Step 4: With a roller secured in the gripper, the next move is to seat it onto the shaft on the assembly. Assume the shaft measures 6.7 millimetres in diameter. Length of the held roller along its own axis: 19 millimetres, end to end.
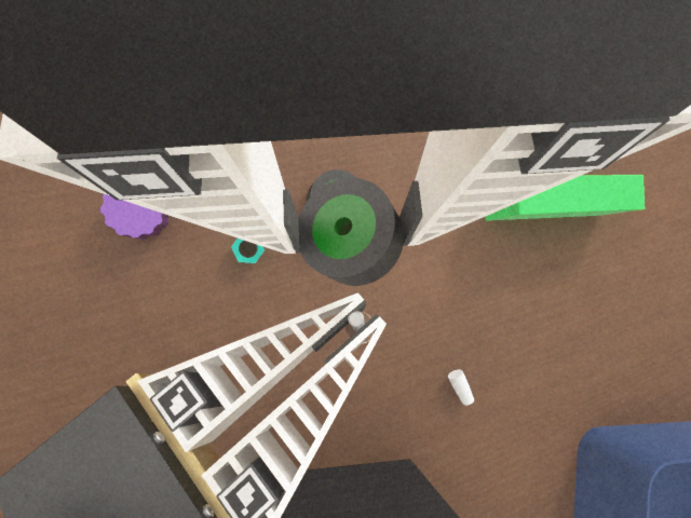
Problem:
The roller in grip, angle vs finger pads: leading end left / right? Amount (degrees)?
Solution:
20° right
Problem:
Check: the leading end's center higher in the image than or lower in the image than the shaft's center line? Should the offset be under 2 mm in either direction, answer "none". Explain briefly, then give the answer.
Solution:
Leading end at (358, 240), shaft at (355, 318)
Gap along the axis ≈ 6.4 mm
Pushed straight on, it lands at (358, 244)
Its miss has a component of 73.5 px up in the image
Scale that way ≈ 2.24 px/mm
Offset = 73.5 / 2.24 = 32.8 mm
Answer: Higher
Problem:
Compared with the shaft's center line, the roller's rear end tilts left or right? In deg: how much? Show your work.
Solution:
Leading end at (358, 240)
10 mm back along its center line: (350, 233)
If it were straight, that would be at (357, 232)
The difference has a component of 6.5 px left
At about 2.47 px/mm, that's 6.5 / 2.47 = 2.6 mm
Its rear end leans asin(2.6 / 10) = 15° that way, so its leading end points right
Answer: 15° left
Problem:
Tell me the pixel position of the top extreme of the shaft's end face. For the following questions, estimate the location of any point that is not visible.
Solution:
(355, 312)
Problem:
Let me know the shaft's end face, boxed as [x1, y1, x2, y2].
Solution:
[349, 312, 361, 324]
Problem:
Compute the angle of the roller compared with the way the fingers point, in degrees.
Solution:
20
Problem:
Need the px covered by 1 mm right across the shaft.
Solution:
2.3
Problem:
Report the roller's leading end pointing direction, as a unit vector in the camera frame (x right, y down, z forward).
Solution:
[0.34, 0.22, 0.91]
